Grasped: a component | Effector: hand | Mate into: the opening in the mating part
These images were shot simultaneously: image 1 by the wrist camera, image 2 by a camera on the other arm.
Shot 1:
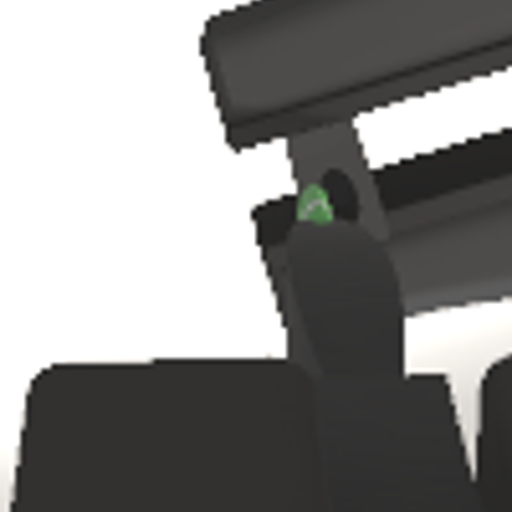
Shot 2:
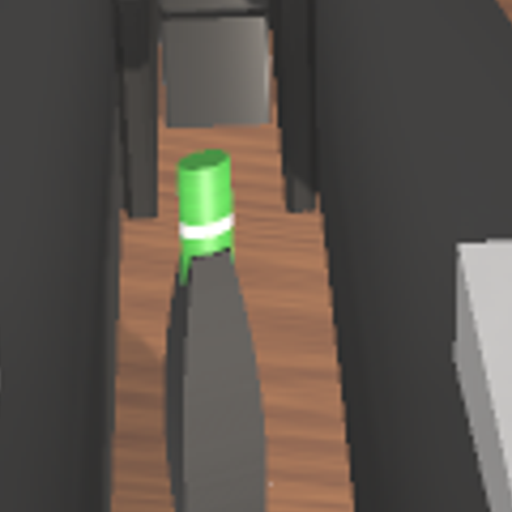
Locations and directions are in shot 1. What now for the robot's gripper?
Turn the component 15.7 degrees counterclockwise, as seen from its back end. Shift the component 2.0 mm right and 0.5 mm down in the image. Then guide it straight in.
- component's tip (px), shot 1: x=313, y=213
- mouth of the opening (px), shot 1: x=339, y=200
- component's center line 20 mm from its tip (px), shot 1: x=334, y=301
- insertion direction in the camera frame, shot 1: [-0.01, -0.32, 0.95]
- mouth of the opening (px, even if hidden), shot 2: x=217, y=102
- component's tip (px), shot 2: x=203, y=159
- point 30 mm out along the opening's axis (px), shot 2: x=230, y=452
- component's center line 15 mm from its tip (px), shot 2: x=210, y=335
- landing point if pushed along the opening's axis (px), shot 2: x=200, y=86
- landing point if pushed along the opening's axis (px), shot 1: x=308, y=192

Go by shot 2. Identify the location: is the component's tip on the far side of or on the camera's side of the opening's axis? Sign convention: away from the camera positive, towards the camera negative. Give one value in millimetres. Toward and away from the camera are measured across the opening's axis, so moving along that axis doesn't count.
1.7
